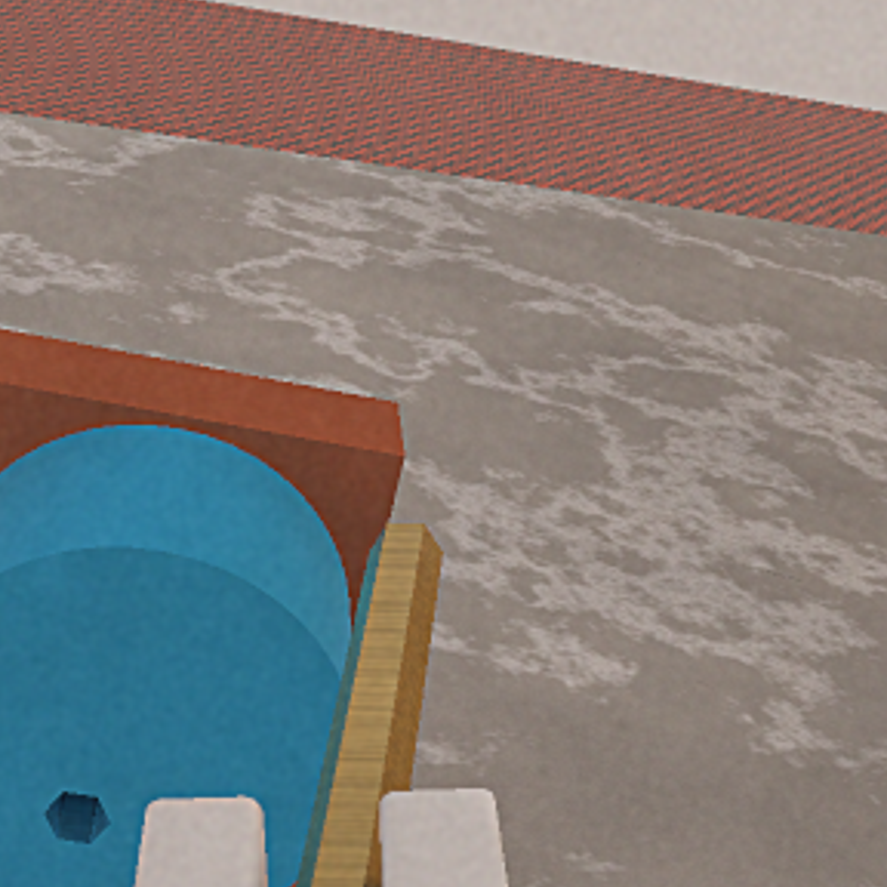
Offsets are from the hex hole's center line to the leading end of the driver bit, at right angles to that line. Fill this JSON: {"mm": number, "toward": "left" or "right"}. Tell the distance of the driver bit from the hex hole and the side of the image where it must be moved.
{"mm": 28.3, "toward": "left"}
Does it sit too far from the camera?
No.
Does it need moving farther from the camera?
Yes.
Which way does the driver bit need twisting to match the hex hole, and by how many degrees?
Clockwise, 14°
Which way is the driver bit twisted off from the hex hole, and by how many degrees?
Counterclockwise, 14°
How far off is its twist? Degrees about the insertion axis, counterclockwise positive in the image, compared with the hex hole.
+14
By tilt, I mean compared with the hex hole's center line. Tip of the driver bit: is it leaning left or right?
Right.
